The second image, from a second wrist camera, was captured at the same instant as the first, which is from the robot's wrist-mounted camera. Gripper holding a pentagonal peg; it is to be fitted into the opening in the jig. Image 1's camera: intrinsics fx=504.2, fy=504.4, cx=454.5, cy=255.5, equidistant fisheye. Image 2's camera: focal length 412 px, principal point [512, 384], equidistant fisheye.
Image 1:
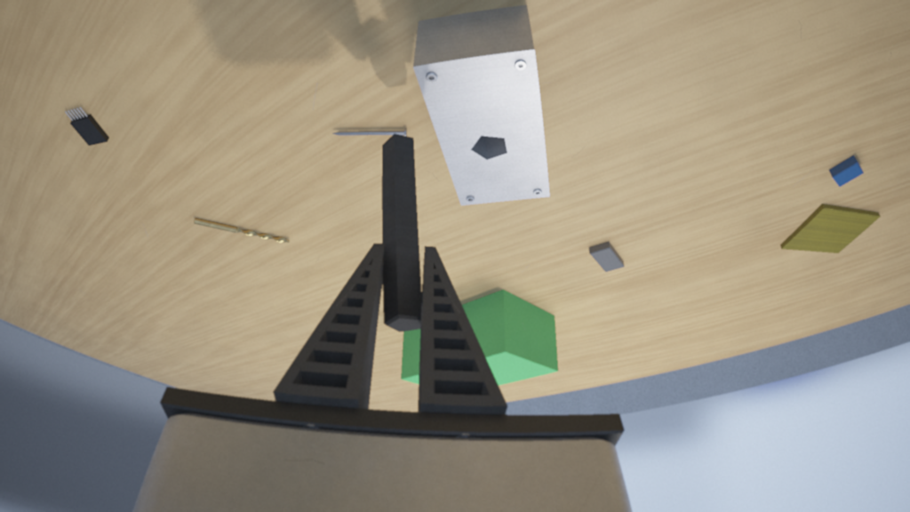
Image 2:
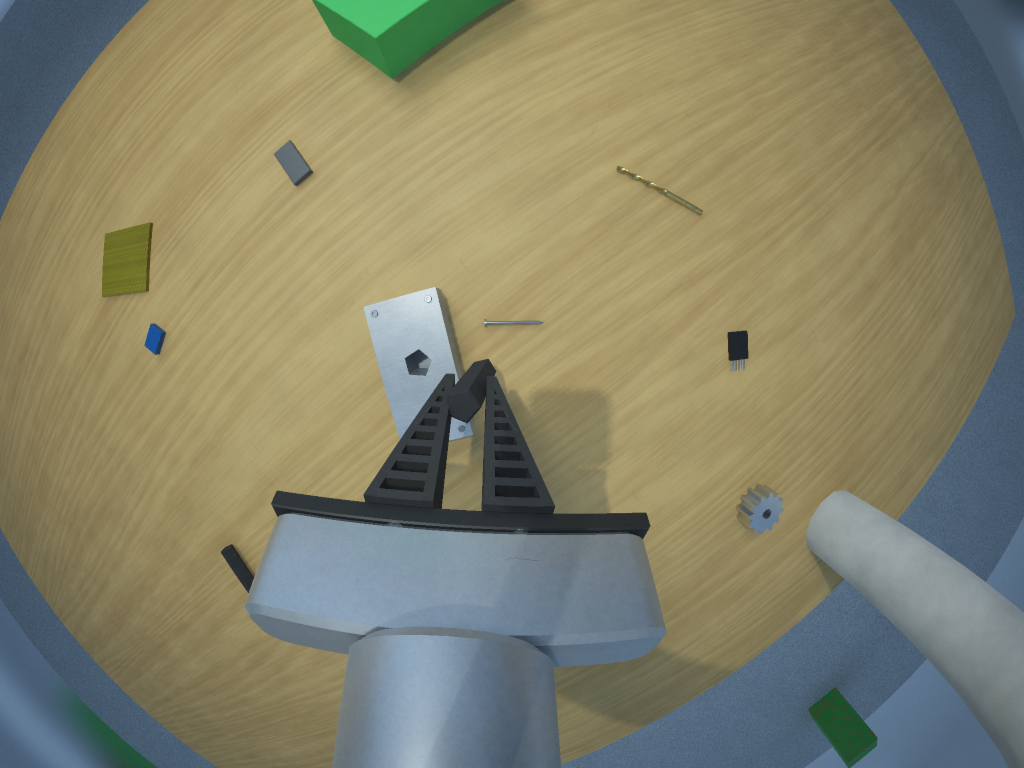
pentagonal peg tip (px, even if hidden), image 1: [399, 143]
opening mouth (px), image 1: [490, 147]
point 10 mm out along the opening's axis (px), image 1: [490, 165]
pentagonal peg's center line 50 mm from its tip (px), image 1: [402, 247]
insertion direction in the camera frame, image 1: [0.01, -0.87, 0.49]
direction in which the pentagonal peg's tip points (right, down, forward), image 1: [-0.08, -0.86, 0.51]
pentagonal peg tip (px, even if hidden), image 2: [483, 369]
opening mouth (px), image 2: [418, 363]
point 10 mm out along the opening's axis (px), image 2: [415, 366]
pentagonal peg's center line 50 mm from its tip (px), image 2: [472, 389]
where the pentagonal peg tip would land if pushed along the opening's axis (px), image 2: [484, 369]
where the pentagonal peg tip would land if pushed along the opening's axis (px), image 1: [399, 139]
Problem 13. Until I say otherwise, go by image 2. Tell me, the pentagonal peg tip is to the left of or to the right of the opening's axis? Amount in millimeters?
right, 37.4 mm
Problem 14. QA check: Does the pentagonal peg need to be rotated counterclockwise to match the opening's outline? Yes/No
Yes
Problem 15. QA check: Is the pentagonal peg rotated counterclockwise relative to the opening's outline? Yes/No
No
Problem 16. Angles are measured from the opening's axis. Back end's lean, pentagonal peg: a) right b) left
b
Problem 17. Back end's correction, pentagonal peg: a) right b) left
a
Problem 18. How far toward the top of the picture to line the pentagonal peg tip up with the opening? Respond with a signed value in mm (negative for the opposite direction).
3.7
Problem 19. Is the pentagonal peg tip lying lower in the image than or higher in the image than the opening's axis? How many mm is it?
lower, 3.7 mm
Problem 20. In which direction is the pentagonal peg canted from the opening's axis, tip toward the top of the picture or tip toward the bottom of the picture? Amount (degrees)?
up, 1°
